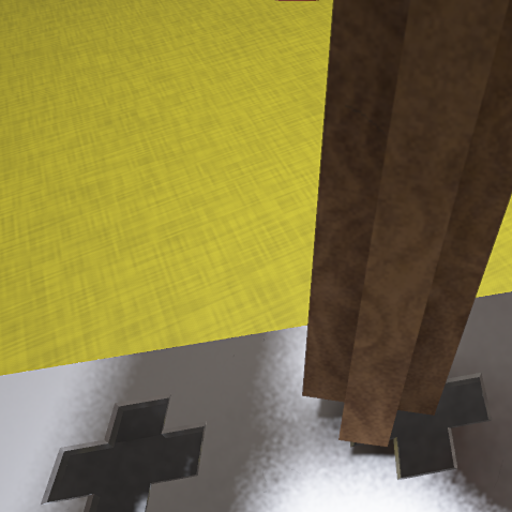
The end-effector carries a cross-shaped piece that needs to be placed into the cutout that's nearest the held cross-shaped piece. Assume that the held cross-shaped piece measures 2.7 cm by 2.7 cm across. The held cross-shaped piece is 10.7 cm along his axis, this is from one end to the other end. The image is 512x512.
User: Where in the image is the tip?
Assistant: (372, 387)
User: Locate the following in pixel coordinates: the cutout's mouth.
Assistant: (419, 408)
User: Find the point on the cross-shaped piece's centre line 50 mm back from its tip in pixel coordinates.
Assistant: (415, 186)
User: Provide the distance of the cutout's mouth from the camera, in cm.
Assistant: 11.9 cm
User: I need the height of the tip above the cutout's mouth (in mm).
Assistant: 4.6 mm
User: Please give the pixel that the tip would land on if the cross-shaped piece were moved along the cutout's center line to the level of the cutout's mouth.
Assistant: (376, 398)
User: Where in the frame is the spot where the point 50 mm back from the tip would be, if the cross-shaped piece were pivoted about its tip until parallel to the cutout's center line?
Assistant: (309, 204)
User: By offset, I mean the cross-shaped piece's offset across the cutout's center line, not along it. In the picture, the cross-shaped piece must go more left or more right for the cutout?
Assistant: More right
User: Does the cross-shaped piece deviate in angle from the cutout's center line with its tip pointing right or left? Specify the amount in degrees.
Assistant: left, 18°
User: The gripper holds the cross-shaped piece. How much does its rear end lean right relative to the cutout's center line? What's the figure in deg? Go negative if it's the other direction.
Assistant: 18
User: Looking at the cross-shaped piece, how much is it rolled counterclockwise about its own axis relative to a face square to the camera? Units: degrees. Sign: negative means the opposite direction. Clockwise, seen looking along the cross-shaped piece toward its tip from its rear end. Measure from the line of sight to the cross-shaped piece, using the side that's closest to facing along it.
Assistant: 2
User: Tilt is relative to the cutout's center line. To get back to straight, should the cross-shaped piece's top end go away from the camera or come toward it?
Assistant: Toward
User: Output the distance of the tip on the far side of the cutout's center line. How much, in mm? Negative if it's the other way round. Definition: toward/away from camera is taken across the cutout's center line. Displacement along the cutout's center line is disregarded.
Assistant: 5.5
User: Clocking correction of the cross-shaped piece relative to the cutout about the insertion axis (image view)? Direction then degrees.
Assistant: CCW 11 deg
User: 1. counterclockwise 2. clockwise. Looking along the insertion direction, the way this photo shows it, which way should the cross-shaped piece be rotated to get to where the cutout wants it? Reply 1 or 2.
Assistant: 1
